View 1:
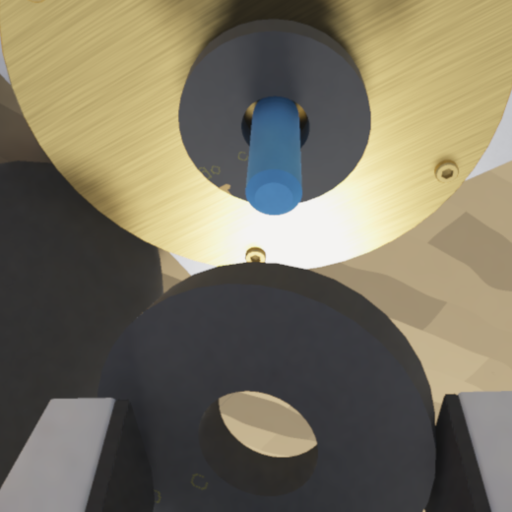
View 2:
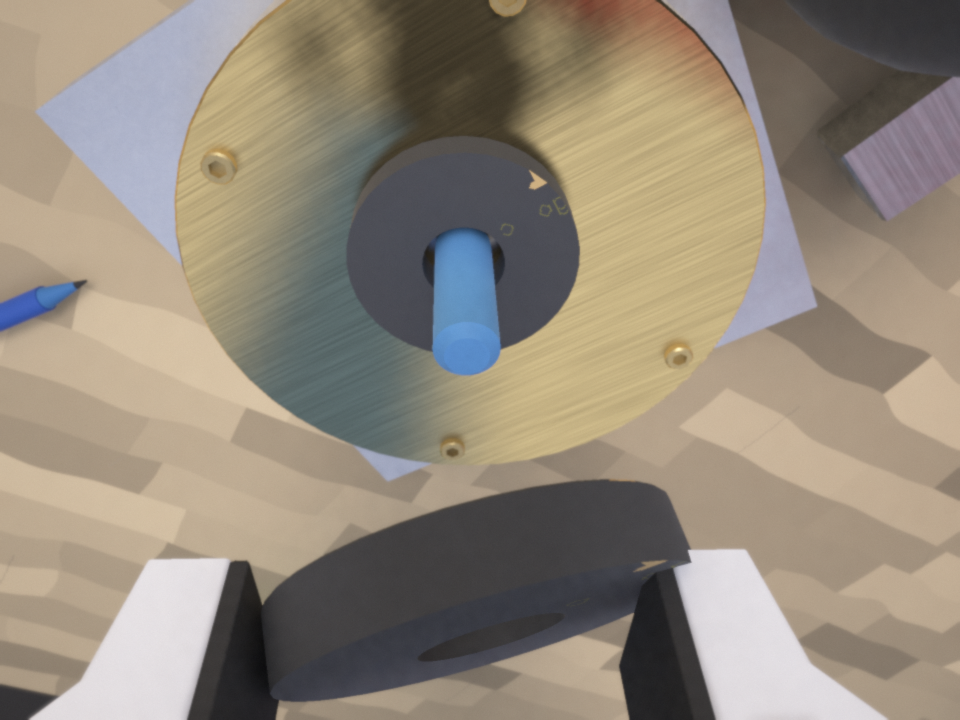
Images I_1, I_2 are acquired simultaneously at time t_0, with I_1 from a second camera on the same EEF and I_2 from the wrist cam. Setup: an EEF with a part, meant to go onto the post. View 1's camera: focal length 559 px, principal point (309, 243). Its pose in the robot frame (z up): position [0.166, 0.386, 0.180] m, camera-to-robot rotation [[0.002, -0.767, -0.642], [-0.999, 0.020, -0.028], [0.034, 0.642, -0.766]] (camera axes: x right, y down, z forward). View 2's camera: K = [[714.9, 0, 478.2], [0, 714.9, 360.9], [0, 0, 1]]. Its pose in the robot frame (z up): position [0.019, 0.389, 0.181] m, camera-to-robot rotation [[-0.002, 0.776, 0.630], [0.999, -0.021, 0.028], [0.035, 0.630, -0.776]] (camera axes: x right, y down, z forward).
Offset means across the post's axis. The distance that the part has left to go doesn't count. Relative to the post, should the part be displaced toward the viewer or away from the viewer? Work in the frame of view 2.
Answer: Away from the viewer
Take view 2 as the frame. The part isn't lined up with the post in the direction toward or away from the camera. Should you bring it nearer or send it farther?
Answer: Farther
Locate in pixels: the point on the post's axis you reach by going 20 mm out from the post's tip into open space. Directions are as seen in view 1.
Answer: (272, 262)
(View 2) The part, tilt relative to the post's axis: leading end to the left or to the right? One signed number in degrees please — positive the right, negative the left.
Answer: -13
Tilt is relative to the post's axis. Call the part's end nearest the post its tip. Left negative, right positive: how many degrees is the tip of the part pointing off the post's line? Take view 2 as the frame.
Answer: -13°
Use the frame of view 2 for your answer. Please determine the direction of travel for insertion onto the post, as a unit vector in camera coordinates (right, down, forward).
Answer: [-0.03, -0.63, 0.78]
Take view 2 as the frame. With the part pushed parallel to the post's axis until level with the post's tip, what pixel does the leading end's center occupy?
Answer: (465, 328)
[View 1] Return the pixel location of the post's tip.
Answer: (273, 198)
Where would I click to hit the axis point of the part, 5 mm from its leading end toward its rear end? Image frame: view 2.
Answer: (484, 607)
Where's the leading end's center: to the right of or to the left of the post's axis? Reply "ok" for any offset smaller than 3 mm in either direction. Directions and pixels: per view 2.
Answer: ok
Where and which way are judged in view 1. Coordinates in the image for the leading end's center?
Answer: (272, 409)
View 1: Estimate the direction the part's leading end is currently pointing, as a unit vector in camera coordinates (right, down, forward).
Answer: [0.20, -0.32, 0.93]
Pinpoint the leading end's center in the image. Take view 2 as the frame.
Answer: (473, 565)
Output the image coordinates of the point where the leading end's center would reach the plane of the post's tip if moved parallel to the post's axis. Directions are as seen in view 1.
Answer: (276, 221)
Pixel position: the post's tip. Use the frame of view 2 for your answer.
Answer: (467, 356)
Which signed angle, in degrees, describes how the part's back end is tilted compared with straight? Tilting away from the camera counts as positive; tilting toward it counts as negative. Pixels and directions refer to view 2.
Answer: +22°
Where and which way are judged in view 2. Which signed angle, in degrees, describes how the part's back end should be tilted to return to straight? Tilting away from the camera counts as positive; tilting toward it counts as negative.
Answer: -22°
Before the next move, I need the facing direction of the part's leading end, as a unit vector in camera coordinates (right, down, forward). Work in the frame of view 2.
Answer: [-0.26, -0.84, 0.47]
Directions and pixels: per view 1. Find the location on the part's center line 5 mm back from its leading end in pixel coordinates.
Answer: (263, 430)
